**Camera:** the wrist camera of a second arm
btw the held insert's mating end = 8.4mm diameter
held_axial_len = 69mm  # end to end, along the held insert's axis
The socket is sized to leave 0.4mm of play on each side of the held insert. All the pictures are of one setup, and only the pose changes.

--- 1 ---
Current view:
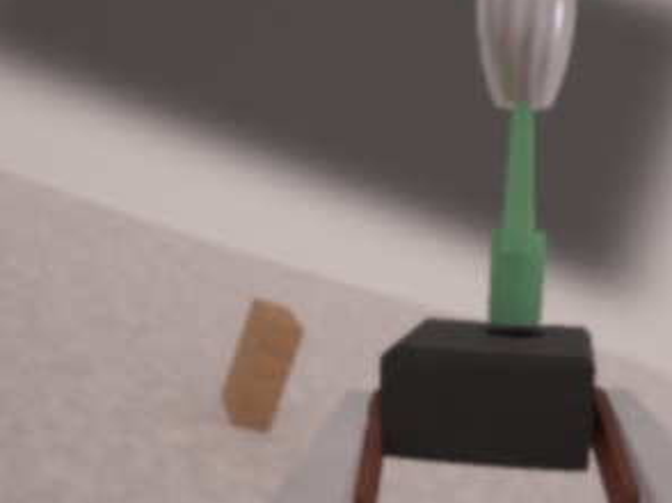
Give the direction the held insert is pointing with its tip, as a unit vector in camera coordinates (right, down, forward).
[-0.04, 1.00, -0.08]

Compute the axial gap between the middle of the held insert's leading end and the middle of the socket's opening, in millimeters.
1.8 mm

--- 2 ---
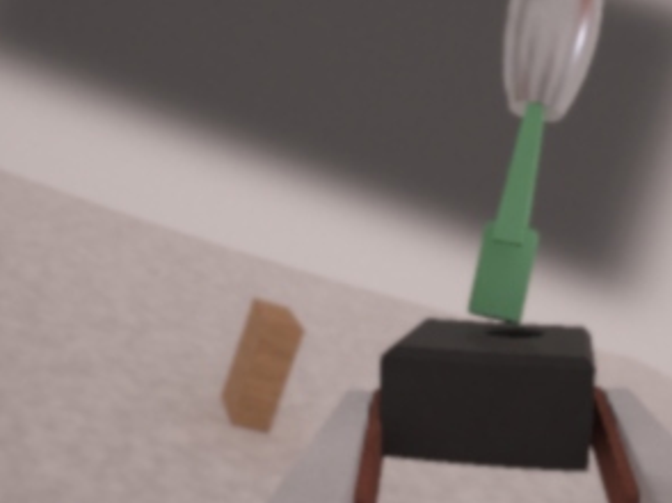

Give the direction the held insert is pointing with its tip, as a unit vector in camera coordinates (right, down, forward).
[-0.21, 0.94, -0.28]

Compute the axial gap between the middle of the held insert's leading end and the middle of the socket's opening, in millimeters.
2.7 mm

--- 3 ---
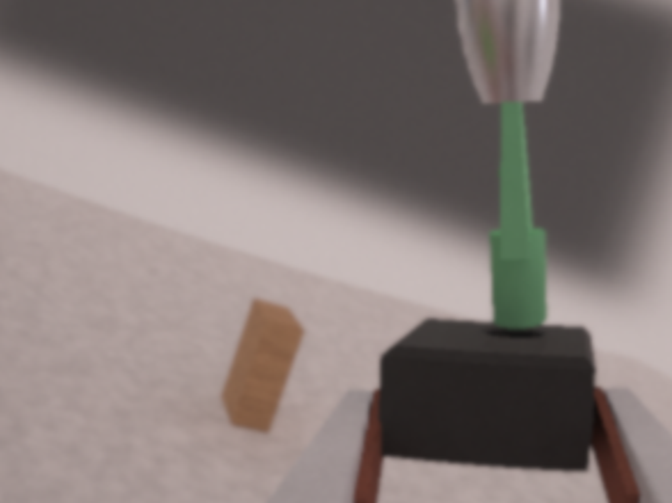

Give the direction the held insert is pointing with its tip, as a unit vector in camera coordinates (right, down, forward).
[0.04, 1.00, 0.02]

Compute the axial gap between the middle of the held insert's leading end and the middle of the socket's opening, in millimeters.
2.0 mm
